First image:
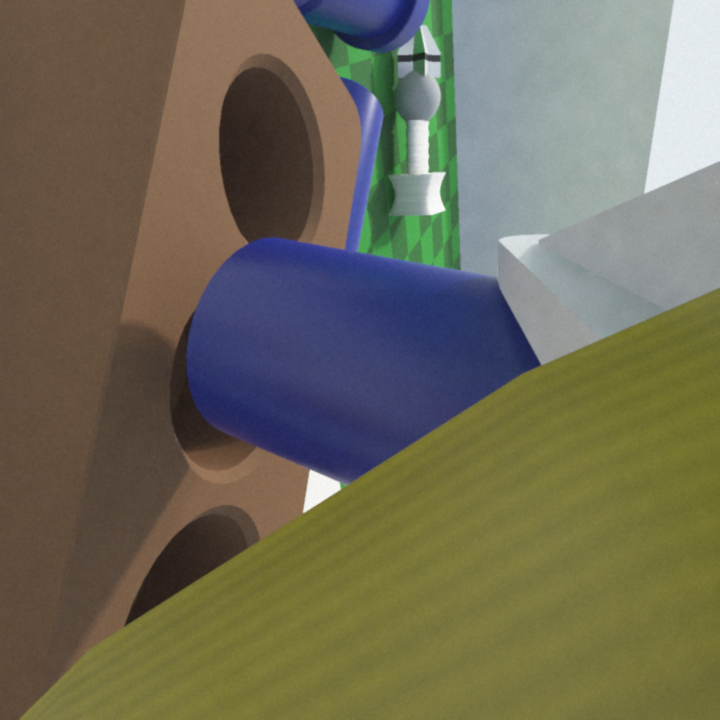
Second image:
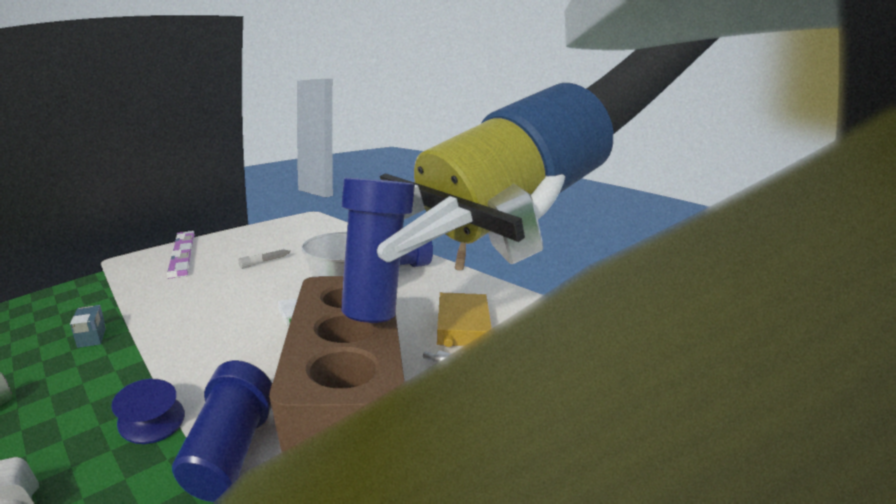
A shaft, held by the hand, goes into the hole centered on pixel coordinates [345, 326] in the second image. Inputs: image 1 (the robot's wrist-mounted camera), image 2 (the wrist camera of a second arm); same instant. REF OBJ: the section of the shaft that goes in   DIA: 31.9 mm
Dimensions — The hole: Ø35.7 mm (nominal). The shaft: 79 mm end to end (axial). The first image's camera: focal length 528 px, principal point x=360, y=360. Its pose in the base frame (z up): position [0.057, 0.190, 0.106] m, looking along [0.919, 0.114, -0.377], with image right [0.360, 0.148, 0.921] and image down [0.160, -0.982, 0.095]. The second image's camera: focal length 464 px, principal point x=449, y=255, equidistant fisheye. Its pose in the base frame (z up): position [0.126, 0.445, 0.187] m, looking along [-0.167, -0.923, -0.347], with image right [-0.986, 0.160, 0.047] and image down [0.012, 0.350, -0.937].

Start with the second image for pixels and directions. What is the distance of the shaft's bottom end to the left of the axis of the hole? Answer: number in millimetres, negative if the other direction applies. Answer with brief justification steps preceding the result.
Tip at x=368, y=315, hole at x=345, y=326
Gap along the axis ≈ 10.9 mm
Pushed straight in, it lands at x=368, y=331
Its miss has a component of 23.1 px right
Scale that way ≈ 1.64 px/mm
Offset = 23.1 / 1.64 = 14.1 mm
=> -14.1
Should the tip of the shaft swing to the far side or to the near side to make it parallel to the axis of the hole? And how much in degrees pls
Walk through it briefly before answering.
If it were straight, the shaft would be seen about 62° from end-on
It's seen about 72° from end-on
Its rear end leans 72 - 62 = 10° to the far side, so its tip points to the near side
=> Far side, 10°
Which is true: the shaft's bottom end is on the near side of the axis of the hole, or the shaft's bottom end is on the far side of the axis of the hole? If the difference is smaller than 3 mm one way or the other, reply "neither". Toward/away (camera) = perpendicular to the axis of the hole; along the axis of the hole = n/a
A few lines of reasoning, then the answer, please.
The second image: tip at x=368, y=315, hole at x=345, y=326
The first image: tip at x=256, y=336, hole at x=243, y=379
Let g be the gap along the axis, d the offset away from the second image's camera, and s the offset to the right in the second image
s ≈ 14.1 mm
In the second image it looks 5.9 mm out along the axis: 0.87 g + 0.49 d - 0.01 s = 5.9
In the first image it looks -7.2 mm across the axis (down is positive): 1.0 d - 0.01 s = -7.2
Solving: g = 10.9 mm, d = -7.1 mm
=> Near side
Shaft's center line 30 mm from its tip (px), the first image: x=424, y=386
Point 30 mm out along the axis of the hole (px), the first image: x=390, y=398
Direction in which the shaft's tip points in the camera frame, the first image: [-0.85, -0.25, 0.47]
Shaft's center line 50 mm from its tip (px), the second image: x=374, y=231
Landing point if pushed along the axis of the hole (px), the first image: x=202, y=331
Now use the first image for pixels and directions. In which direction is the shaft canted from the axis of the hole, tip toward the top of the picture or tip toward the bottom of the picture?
Up
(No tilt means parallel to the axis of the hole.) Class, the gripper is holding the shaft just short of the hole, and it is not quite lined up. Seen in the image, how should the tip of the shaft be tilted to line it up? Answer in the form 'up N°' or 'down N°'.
down 9°
